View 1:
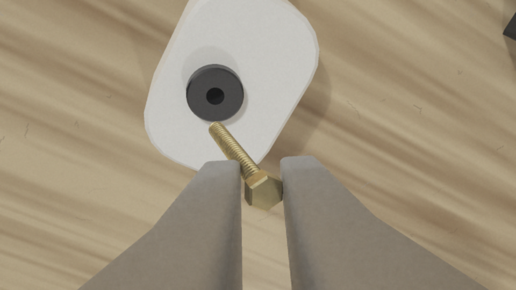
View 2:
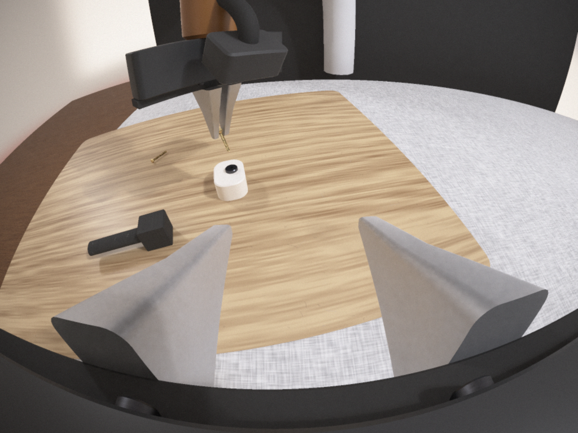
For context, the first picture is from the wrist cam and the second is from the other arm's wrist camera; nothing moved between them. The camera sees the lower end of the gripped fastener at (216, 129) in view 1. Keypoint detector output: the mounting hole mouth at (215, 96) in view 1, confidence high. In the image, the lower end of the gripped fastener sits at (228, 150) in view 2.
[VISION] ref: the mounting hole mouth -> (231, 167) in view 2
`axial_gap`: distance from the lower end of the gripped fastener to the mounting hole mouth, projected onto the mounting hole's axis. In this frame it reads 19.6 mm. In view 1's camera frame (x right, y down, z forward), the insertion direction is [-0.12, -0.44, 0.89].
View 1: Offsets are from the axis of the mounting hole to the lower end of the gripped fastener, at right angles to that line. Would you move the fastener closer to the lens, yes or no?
No
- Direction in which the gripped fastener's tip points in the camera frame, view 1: [-0.33, -0.37, 0.87]
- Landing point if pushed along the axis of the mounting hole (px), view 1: (212, 91)
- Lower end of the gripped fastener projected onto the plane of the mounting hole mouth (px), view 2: (232, 167)
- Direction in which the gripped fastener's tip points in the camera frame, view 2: [0.16, 0.55, 0.82]
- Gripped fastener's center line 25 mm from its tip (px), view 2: (219, 130)
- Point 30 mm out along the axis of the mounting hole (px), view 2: (225, 140)
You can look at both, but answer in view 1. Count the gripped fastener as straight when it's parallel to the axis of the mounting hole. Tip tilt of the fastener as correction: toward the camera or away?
As correction, the tip should be tilted 2.3° toward the camera.
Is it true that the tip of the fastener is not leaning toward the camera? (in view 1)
Yes
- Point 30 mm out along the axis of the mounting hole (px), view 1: (222, 162)
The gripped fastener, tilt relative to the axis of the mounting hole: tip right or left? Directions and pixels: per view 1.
Left
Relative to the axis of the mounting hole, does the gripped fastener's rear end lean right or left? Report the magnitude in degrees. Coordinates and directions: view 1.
Right, 12.9 degrees
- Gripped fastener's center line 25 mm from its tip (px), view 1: (265, 193)
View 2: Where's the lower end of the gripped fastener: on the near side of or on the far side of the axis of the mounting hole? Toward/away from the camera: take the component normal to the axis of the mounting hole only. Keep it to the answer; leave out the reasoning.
Near side
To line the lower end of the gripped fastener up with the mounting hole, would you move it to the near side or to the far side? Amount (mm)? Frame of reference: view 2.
Far side, 0.8 mm
